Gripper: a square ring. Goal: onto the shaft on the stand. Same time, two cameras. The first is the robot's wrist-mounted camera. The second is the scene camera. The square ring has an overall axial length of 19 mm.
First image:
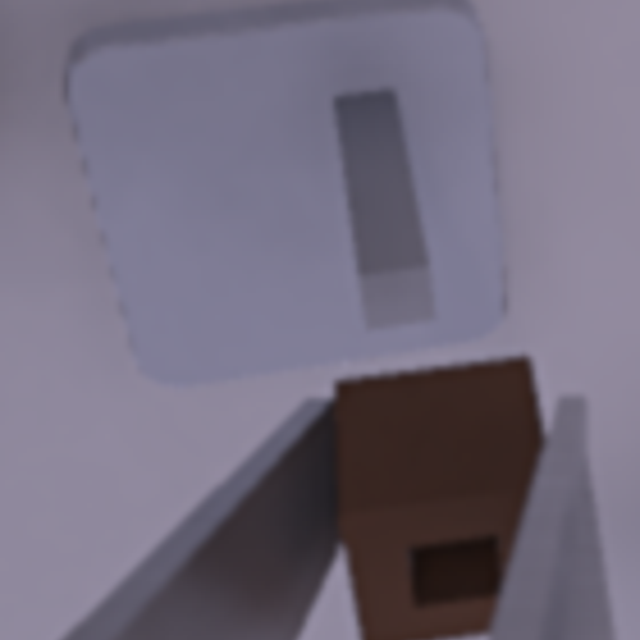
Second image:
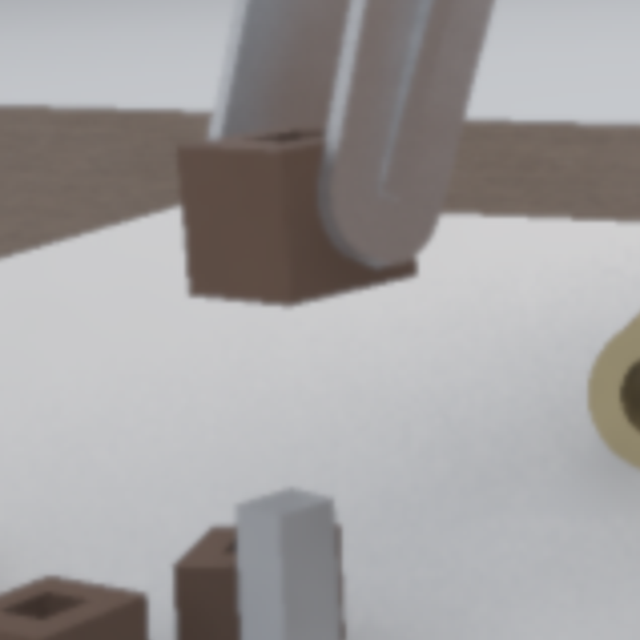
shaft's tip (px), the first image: (397, 298)
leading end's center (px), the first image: (441, 435)
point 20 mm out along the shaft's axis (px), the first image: (416, 410)
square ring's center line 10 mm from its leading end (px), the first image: (448, 503)
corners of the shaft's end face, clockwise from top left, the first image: (358, 276), (430, 266), (436, 320), (366, 331)
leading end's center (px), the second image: (304, 287)
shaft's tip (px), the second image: (285, 501)
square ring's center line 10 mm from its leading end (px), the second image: (298, 209)
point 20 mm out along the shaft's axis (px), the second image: (278, 347)
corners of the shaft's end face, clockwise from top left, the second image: (235, 504), (291, 487), (334, 498), (278, 515)
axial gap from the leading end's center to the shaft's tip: 27.5 mm
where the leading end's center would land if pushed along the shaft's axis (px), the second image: (312, 498)
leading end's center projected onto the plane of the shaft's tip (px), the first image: (412, 279)

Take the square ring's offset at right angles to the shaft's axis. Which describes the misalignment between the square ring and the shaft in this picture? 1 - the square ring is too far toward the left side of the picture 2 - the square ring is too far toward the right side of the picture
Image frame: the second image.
2

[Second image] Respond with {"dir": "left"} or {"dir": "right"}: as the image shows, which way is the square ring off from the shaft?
{"dir": "right"}

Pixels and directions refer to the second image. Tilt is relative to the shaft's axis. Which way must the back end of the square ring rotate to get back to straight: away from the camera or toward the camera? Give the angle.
Toward the camera, 2.2°

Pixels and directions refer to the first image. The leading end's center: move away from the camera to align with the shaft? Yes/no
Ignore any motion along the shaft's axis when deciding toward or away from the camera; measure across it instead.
yes

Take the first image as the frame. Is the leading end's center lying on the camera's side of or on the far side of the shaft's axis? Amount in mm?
2.6 mm to the camera's side
